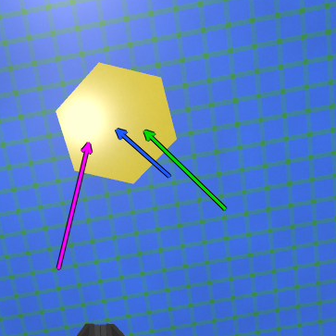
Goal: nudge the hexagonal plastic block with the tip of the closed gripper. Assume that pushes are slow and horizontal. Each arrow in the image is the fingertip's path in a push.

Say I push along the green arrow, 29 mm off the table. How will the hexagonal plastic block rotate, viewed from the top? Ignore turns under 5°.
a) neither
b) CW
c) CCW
c
